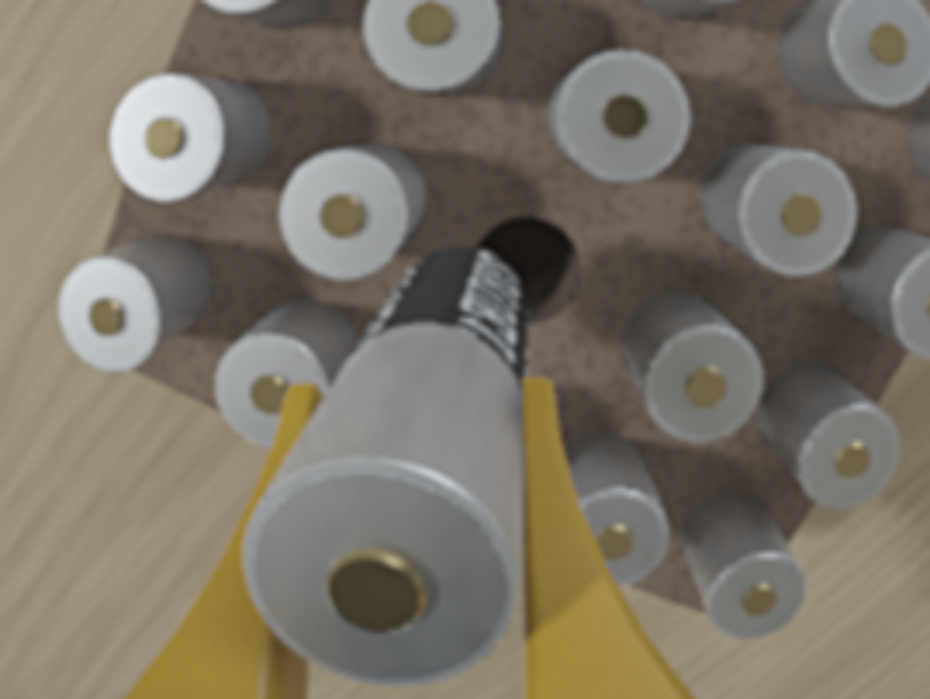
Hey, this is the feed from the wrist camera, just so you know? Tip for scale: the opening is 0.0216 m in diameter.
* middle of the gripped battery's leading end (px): x=460, y=313
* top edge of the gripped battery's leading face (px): x=458, y=246
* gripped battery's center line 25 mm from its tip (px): x=442, y=370
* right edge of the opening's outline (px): x=581, y=271
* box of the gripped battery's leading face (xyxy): [393, 246, 528, 376]
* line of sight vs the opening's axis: 11 degrees
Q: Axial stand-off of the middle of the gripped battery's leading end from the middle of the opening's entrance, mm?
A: Can't tell exactly when looking along the axis: about 28 to 44 mm. A look from the side would settle it.
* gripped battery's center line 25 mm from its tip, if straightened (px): x=449, y=362
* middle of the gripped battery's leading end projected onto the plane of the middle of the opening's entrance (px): x=470, y=272
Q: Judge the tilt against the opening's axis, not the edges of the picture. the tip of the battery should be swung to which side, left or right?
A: left
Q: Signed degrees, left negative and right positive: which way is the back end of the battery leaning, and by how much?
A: -2°
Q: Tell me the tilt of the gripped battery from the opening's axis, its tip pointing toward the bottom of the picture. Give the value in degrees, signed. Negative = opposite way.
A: -2
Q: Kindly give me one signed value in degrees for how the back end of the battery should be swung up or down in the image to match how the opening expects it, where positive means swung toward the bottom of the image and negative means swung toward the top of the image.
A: -2°
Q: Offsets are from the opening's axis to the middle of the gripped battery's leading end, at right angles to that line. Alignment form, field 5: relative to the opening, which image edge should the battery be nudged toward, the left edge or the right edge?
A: Right edge
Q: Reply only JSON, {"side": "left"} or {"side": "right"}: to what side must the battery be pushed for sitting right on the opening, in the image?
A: {"side": "right"}
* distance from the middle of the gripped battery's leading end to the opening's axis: 10.9 mm
